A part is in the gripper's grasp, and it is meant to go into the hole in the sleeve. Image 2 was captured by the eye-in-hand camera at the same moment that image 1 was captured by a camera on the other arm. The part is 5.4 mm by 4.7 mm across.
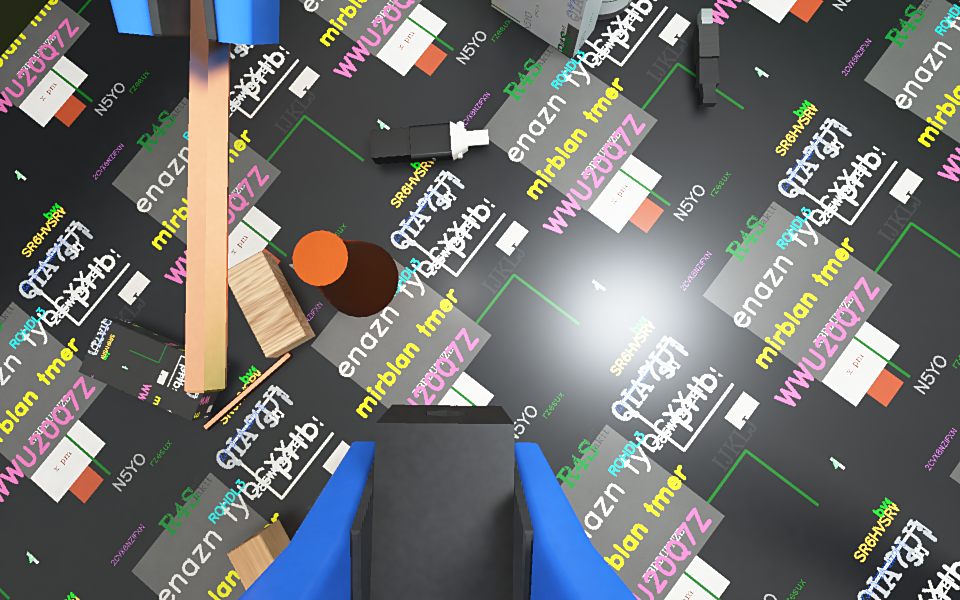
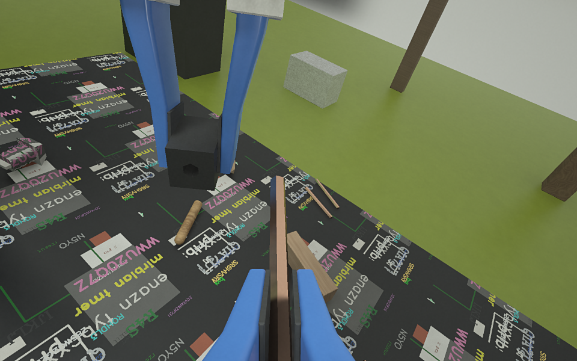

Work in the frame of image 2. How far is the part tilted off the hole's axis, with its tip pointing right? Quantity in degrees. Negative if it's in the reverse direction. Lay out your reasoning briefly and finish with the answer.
Tip at (277, 180)
50 mm back along its center line: (279, 311)
If it were straight, that would be at (271, 312)
The difference has a component of 7.1 px right
At about 4.09 px/mm, that's 7.1 / 4.09 = 1.7 mm
Its back end leans asin(1.7 / 50) = 2° that way, so its tip points left
Answer: -2

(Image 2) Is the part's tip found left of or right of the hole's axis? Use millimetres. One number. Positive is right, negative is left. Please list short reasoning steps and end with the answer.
Tip at (277, 180), hole at (190, 170)
Gap along the axis ≈ 2.8 mm
Pushed straight in, it lands at (277, 175)
Its miss has a component of 86.0 px right
Scale that way ≈ 2.75 px/mm
Offset = 86.0 / 2.75 = 31.3 mm
Answer: 31.3

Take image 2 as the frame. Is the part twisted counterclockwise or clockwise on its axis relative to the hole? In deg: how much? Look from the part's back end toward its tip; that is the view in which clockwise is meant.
Counterclockwise, 18 degrees

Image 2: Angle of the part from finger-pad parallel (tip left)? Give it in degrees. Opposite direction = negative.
2

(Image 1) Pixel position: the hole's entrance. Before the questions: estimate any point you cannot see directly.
(446, 413)

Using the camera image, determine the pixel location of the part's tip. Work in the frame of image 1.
(206, 390)

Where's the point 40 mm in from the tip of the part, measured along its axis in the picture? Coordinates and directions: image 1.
(210, 96)

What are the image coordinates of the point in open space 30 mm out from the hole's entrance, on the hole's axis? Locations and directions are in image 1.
(450, 199)

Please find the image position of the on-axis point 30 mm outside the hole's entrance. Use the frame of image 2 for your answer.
(166, 233)

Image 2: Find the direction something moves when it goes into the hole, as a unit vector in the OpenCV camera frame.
[0.00, -0.63, 0.78]

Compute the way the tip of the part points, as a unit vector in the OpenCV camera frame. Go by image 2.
[-0.03, -0.62, 0.78]

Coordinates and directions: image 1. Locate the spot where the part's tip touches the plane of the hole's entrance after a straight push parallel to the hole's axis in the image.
(205, 412)
